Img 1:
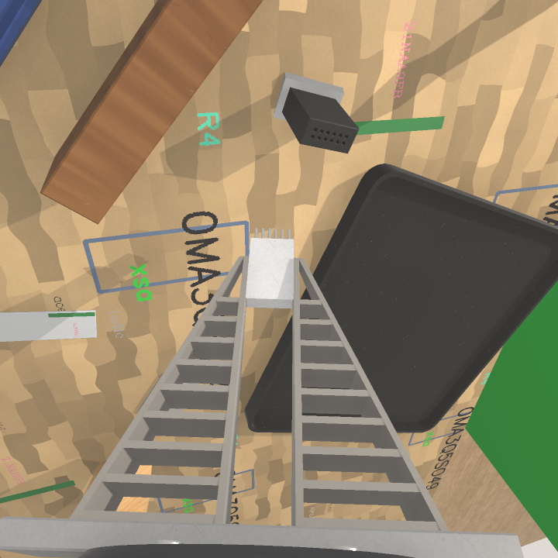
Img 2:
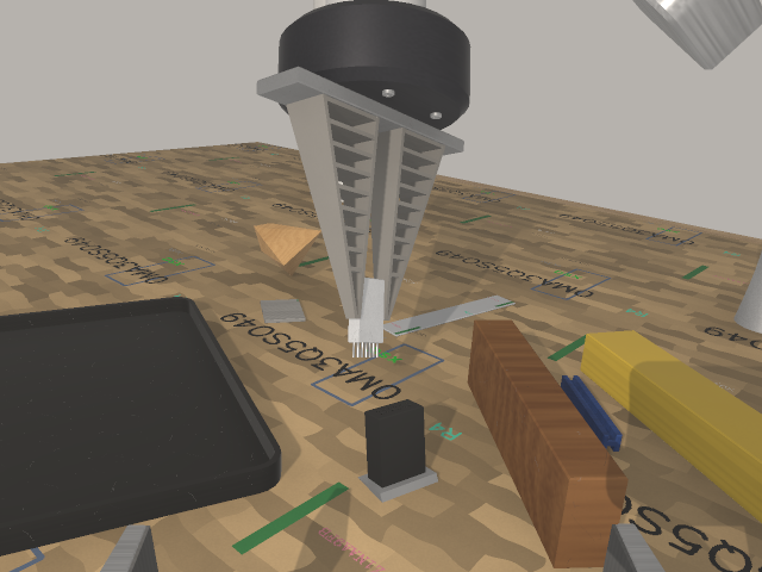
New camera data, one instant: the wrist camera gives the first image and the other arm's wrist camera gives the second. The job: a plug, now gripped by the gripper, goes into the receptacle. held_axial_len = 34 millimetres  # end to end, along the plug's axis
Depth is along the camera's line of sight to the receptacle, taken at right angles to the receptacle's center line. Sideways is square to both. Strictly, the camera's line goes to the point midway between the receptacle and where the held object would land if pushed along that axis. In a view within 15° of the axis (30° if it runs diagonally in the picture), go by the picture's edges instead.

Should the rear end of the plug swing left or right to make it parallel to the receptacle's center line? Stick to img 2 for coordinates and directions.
Left
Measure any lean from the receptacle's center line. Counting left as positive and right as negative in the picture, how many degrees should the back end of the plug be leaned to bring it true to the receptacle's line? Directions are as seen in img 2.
4°
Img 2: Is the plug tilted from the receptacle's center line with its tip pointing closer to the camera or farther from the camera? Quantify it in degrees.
16° closer
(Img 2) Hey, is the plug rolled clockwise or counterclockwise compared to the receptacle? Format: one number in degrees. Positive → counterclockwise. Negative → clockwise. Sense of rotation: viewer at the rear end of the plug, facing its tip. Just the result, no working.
18
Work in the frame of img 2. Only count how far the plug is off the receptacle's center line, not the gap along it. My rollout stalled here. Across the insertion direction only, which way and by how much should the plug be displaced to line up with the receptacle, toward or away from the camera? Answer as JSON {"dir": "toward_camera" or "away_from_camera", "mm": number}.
{"dir": "toward_camera", "mm": 39}
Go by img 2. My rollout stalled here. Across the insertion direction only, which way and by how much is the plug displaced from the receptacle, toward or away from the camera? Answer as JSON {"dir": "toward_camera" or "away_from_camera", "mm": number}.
{"dir": "away_from_camera", "mm": 39}
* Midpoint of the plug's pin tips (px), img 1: (272, 231)
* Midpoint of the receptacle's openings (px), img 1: (330, 136)
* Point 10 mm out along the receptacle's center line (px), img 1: (339, 150)
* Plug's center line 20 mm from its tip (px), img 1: (270, 271)
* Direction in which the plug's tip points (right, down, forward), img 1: [0.03, -0.79, 0.61]
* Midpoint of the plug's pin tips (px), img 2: (365, 357)
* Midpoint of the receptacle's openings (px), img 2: (394, 408)
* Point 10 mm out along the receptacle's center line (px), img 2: (393, 383)
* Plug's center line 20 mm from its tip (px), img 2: (366, 310)
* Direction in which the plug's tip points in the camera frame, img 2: [-0.02, 1.00, -0.08]
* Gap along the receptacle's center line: 8 mm
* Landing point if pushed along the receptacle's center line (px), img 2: (366, 375)
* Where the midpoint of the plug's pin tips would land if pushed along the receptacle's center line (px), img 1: (268, 218)
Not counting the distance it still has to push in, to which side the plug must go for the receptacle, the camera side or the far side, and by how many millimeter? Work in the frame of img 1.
To the camera side, 20 mm.
